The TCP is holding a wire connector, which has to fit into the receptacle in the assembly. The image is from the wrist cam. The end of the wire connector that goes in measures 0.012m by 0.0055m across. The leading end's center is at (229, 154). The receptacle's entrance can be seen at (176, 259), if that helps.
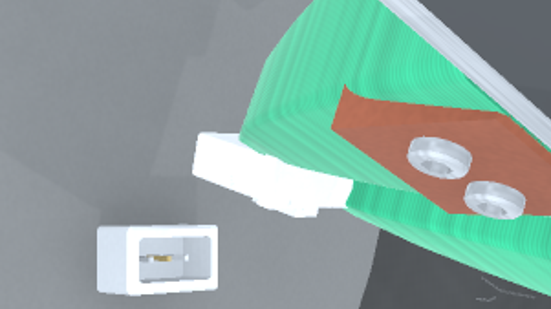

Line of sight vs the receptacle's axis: 39°
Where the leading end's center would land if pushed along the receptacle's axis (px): (179, 156)
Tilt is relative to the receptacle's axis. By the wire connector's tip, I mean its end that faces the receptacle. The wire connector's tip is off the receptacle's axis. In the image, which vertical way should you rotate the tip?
Down
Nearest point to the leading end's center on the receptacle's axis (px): (226, 262)
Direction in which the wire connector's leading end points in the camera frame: [-0.67, -0.24, 0.70]
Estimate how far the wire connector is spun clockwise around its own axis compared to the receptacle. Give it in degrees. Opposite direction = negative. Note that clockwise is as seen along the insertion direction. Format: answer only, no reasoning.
-1
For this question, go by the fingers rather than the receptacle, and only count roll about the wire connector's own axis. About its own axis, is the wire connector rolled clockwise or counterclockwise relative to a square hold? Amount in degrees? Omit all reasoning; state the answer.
24° counterclockwise
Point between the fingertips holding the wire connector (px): (301, 159)
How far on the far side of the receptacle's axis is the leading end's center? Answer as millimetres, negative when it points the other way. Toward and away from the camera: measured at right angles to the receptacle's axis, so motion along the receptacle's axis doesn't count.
0
